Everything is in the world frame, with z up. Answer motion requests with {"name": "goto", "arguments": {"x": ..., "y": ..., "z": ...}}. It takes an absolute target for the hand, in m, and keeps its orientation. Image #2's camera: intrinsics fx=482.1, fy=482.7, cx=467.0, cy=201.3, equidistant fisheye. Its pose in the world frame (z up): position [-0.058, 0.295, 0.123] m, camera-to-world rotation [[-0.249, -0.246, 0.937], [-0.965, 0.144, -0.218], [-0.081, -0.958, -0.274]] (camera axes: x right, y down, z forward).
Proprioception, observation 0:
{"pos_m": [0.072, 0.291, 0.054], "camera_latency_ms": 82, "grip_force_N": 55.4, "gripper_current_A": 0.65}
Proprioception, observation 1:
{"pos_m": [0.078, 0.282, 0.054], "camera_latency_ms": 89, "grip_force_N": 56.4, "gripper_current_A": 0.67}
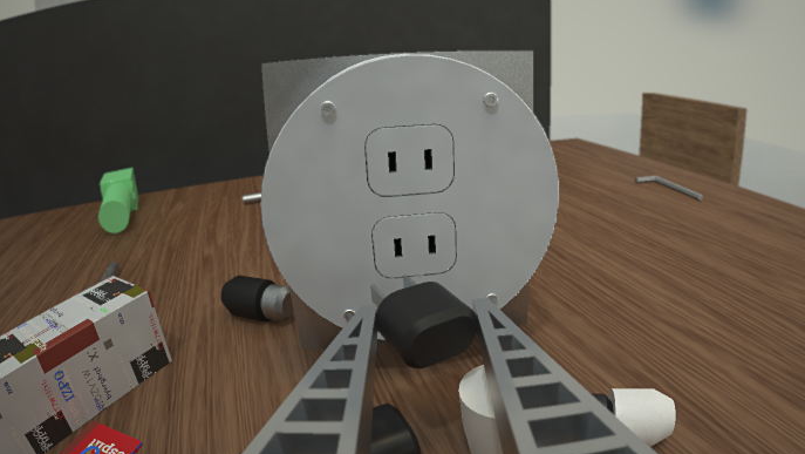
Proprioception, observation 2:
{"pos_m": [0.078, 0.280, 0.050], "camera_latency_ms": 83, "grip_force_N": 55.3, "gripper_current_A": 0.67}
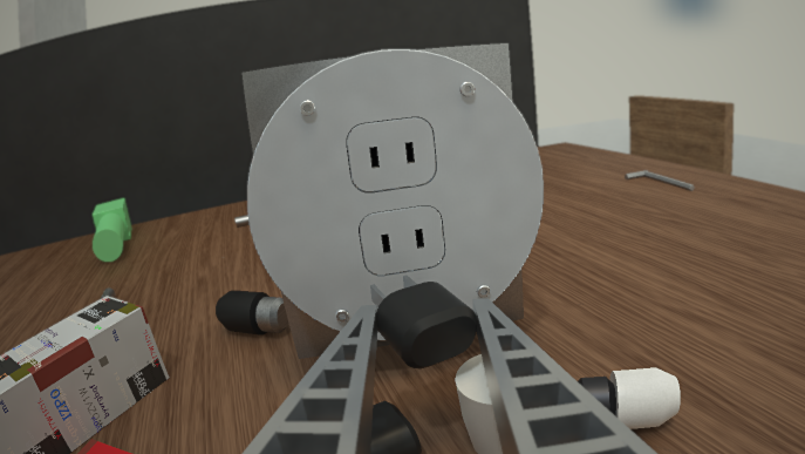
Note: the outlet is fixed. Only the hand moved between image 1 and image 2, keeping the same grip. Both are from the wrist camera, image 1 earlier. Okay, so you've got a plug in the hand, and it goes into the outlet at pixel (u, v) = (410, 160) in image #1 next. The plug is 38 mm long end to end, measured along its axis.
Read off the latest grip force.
55.3 N
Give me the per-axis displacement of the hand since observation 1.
[0.000, -0.002, -0.004]
